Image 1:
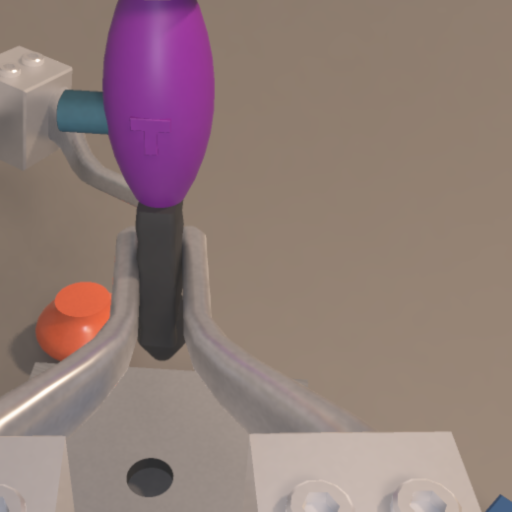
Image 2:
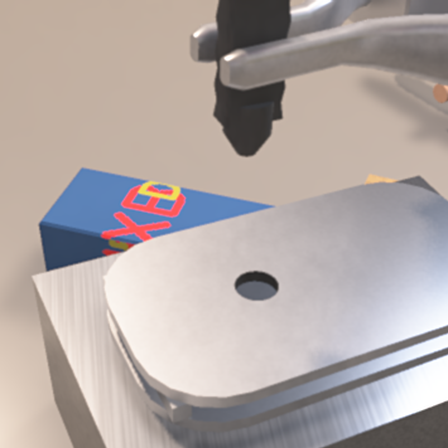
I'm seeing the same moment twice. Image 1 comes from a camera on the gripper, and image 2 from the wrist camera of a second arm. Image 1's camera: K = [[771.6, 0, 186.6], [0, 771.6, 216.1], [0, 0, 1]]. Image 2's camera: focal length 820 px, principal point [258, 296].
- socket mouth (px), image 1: [149, 477]
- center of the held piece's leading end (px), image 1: [162, 353]
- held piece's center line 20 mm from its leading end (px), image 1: [160, 238]
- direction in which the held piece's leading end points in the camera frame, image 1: [-0.01, 0.82, 0.57]
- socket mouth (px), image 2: [256, 285]
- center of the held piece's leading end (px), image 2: [246, 151]
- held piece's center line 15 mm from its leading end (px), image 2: [251, 53]
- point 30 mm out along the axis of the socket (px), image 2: [267, 126]
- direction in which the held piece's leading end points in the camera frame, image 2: [-0.06, 0.75, 0.65]
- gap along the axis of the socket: 24.8 mm
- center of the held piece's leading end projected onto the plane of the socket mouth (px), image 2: [239, 279]
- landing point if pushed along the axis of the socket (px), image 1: [167, 468]
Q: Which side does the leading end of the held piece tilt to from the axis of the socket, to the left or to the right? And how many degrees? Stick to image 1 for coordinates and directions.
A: 1 deg left
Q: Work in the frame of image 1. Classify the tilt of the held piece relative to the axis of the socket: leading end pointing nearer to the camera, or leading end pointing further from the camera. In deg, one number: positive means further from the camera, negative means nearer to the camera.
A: 2
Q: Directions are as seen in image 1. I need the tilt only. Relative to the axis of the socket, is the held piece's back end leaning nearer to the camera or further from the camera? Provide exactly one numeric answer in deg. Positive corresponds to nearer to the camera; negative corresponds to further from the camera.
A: 2
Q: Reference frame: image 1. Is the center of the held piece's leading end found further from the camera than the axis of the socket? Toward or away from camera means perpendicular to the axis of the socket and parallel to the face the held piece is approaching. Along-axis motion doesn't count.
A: yes
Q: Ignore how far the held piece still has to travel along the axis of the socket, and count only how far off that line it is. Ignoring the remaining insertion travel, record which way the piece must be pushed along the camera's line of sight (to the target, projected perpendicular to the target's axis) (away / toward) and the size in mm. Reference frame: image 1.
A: Toward, 1.4 mm
